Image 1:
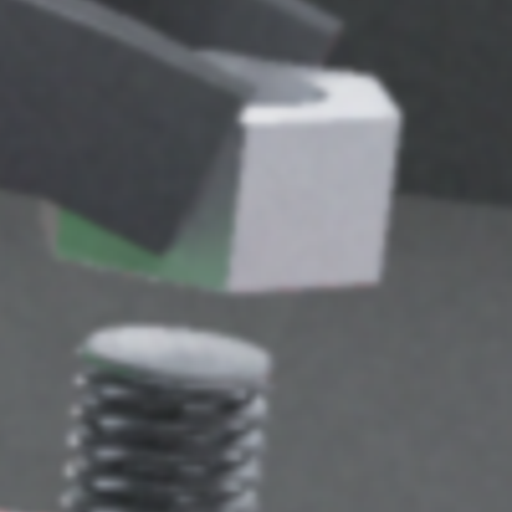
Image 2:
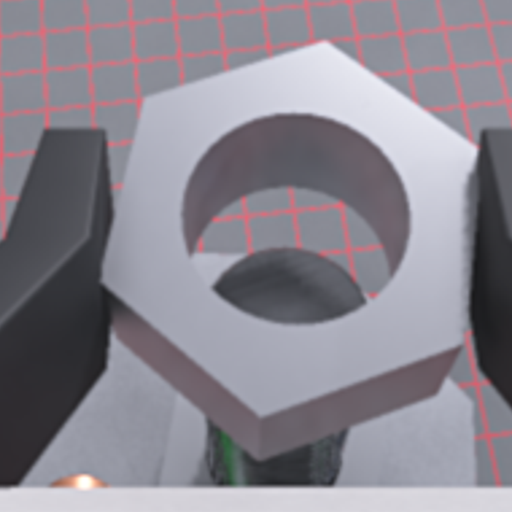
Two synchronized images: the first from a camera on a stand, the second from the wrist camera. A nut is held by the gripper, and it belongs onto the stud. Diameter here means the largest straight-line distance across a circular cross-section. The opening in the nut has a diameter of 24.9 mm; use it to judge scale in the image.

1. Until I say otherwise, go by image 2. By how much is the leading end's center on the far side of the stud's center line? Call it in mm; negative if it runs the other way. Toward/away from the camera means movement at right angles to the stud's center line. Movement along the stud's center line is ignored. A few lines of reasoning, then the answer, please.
Image 2: leading end at (289, 279), stud at (286, 327)
Image 1: leading end at (205, 250), stud at (178, 350)
Let g be the gap along the axis, d the offset away from image 2's camera, and s the offset to the right in image 2
s ≈ -0.2 mm
In image 2 it looks 5.8 mm out along the axis: 0.31 g + 0.95 d = 5.8
In image 1 it looks 12.3 mm out along the axis: 0.97 g - 0.07 d - 0.22 s = 12.3
Solving: g = 12.8 mm, d = 1.9 mm
Final answer: 1.9
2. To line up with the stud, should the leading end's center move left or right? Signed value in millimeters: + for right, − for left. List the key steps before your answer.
Leading end at (289, 279), stud at (286, 327)
Gap along the axis ≈ 12.8 mm
Pushed straight on, it lands at (286, 313)
Its miss has a component of 1.5 px left
Scale that way ≈ 7.61 px/mm
Offset = 1.5 / 7.61 = 0.2 mm
Final answer: 0.2
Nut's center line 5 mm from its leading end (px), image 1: (210, 210)
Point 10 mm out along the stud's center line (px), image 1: (187, 270)
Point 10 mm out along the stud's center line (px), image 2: (289, 302)
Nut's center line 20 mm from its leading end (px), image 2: (295, 215)
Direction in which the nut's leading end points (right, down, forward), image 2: [0.00, 0.49, 0.87]
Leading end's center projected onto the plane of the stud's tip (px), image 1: (193, 352)
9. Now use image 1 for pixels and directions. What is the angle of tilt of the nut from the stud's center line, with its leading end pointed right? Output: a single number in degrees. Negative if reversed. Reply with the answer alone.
0
